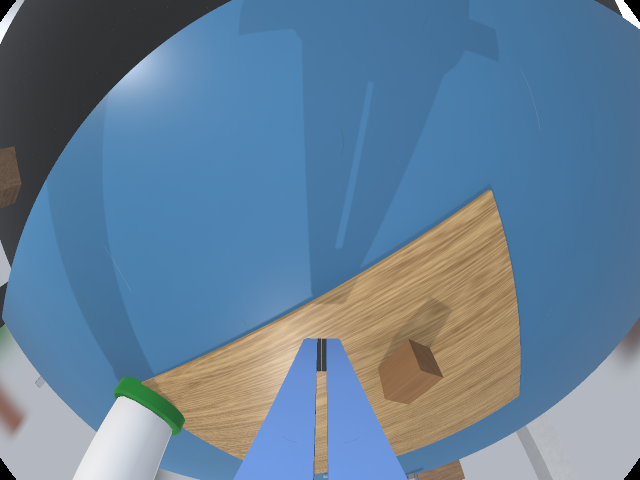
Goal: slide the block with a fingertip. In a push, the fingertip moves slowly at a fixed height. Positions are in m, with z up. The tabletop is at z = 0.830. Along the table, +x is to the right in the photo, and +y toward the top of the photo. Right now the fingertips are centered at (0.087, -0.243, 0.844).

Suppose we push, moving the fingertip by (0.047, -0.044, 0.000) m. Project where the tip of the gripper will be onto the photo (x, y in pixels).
(393, 384)

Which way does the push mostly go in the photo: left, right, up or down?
right

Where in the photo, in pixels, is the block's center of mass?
(409, 372)

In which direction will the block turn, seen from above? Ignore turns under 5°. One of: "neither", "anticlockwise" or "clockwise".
anticlockwise

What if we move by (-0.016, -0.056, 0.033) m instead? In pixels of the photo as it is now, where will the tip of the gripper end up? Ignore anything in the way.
(294, 438)

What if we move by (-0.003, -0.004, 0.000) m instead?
(315, 346)

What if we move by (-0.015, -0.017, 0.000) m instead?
(295, 361)

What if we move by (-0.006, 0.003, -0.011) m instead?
(310, 322)
